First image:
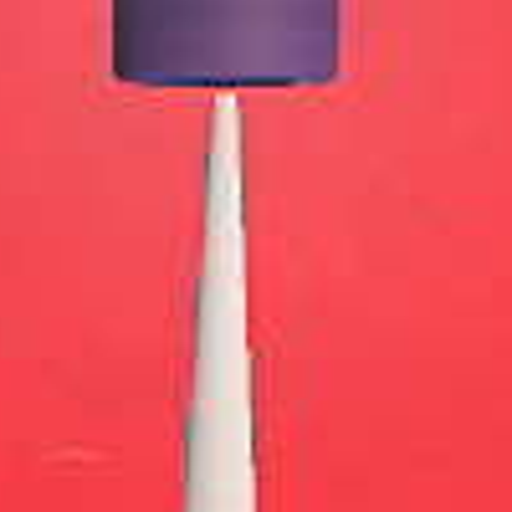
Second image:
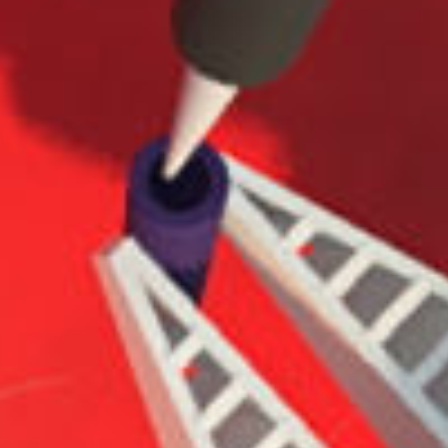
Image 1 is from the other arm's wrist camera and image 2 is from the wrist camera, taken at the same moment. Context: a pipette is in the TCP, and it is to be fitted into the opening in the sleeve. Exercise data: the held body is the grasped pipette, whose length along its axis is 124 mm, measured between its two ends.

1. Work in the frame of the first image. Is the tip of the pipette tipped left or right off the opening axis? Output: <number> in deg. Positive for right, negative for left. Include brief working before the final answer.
Tip at (223, 95)
20 mm back along its center line: (217, 401)
If it were straight, that would be at (216, 399)
The difference has a component of 1.5 px right
At about 14.98 px/mm, that's 1.5 / 14.98 = 0.1 mm
Its tail end leans asin(0.1 / 20) = 0° that way
=> 0
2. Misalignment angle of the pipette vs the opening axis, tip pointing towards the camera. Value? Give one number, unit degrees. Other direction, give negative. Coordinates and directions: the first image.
-6
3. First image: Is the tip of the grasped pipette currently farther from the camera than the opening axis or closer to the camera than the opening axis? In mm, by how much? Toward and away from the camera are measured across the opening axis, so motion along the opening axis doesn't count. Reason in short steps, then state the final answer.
The first image: tip at (223, 95), opening at (224, 82)
The second image: tip at (169, 171), opening at (179, 181)
Let g be the gap along the axis, d the offset away from the first image's camera, and s the offset to the right in the first image
s ≈ -0.1 mm
In the first image it looks 0.8 mm out along the axis: 1.0 g + 0.05 d = 0.8
In the second image it looks -1.6 mm across the axis (right is positive): -0.89 d - 0.46 s = -1.6
Solving: g = 0.7 mm, d = 1.8 mm
=> 1.8 mm farther
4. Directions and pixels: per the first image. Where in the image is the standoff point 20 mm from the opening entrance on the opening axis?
(217, 391)
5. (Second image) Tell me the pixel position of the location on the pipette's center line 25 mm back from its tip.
(195, 114)
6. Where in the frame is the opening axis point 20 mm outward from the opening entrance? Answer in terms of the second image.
(188, 127)
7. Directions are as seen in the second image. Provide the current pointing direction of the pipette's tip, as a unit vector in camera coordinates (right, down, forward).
[-0.11, 0.15, 0.98]
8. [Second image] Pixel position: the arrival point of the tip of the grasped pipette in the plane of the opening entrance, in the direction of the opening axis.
(169, 173)
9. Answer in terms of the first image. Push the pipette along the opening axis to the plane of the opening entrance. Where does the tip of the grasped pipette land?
(223, 83)
